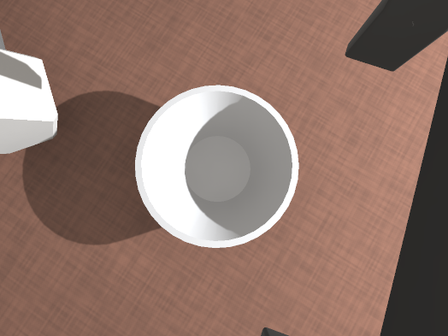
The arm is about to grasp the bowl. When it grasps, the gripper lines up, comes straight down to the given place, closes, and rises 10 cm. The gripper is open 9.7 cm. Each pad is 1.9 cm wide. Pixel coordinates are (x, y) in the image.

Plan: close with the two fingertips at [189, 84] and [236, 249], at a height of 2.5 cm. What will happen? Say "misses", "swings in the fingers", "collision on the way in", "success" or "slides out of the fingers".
success
